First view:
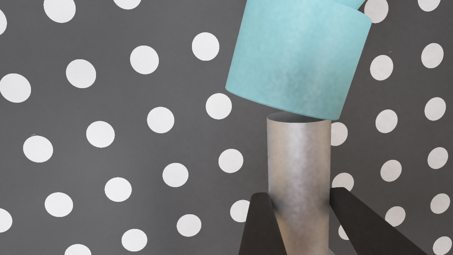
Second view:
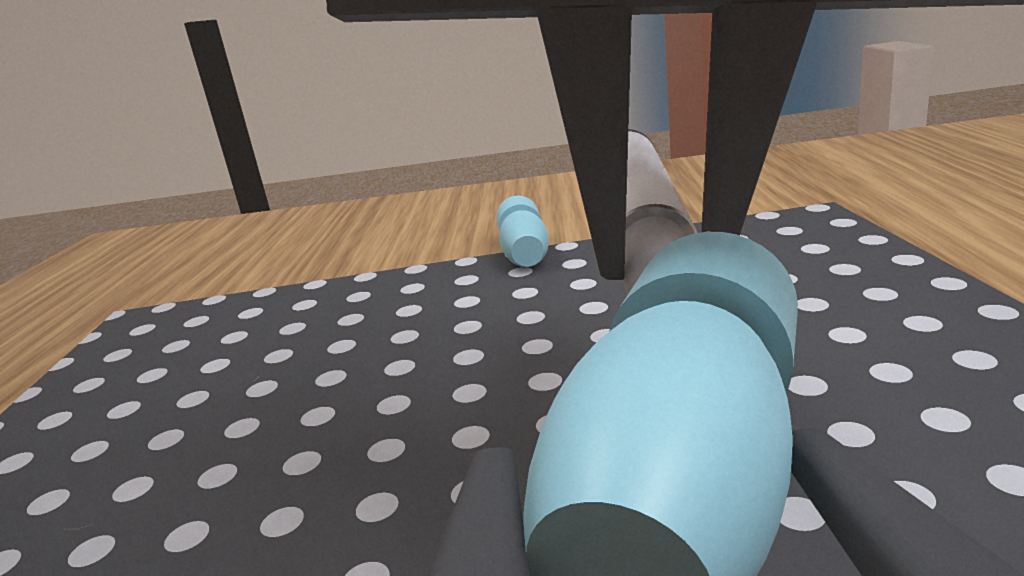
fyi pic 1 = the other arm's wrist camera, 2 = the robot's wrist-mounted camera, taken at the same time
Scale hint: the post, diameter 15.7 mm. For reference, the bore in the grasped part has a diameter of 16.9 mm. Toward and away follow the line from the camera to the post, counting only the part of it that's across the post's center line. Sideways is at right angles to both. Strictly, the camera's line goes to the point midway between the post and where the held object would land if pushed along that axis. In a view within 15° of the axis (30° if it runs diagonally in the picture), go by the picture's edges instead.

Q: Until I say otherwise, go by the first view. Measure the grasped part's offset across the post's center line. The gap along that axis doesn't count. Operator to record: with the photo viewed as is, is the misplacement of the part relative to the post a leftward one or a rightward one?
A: Leftward
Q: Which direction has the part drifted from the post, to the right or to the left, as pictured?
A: It has drifted to the left.
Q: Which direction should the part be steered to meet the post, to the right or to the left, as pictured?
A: It should be steered to the right.
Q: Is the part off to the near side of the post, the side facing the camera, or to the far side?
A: near
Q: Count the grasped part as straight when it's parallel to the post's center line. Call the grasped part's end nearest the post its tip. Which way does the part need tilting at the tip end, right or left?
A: Right
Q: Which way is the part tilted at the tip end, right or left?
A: Left
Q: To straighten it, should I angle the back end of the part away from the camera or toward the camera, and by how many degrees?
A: Toward the camera, 4 degrees
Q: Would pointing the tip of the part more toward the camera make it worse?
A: Yes
